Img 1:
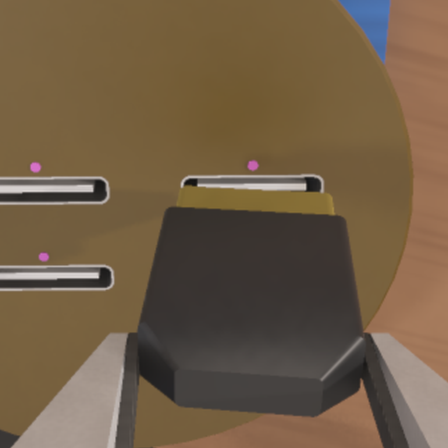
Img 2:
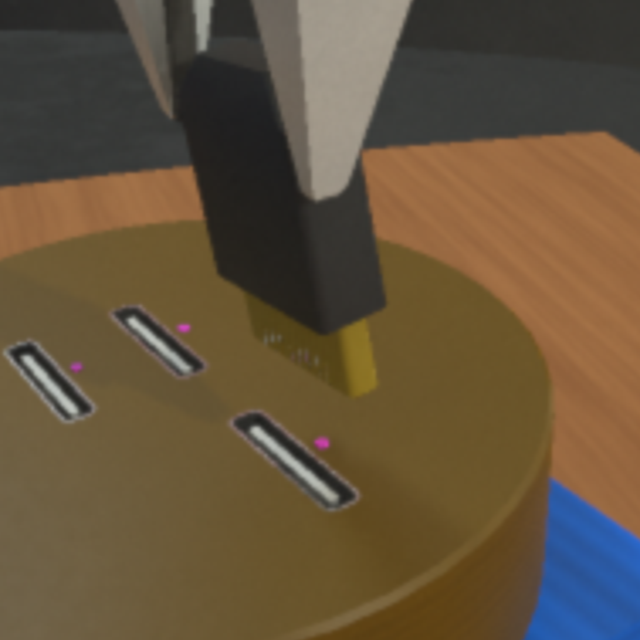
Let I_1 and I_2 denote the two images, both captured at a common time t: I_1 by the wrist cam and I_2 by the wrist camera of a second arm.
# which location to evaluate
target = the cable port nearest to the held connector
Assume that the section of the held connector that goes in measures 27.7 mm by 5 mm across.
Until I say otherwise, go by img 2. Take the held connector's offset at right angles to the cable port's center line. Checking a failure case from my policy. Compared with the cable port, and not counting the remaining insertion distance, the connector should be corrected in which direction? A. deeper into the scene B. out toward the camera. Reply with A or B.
B
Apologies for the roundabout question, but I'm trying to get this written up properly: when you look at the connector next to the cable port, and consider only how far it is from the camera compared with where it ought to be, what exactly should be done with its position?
Move it closer to the camera
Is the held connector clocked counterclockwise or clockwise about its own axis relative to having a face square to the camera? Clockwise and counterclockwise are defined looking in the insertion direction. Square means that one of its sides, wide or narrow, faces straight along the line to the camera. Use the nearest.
Counterclockwise
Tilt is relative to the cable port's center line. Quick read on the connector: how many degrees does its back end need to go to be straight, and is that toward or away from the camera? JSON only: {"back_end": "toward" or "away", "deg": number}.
{"back_end": "toward", "deg": 3}
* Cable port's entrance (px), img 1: (252, 188)
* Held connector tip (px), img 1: (254, 200)
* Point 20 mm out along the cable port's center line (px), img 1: (261, 240)
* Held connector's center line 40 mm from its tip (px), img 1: (248, 361)
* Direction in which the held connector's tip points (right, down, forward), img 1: [0.10, -0.44, 0.89]
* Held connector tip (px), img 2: (312, 359)
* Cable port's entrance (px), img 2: (291, 457)
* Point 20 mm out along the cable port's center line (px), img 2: (282, 341)
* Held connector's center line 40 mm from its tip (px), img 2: (258, 95)
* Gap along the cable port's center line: 1.46 cm
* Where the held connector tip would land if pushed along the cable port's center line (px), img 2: (317, 442)
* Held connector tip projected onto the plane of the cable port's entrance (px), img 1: (248, 165)
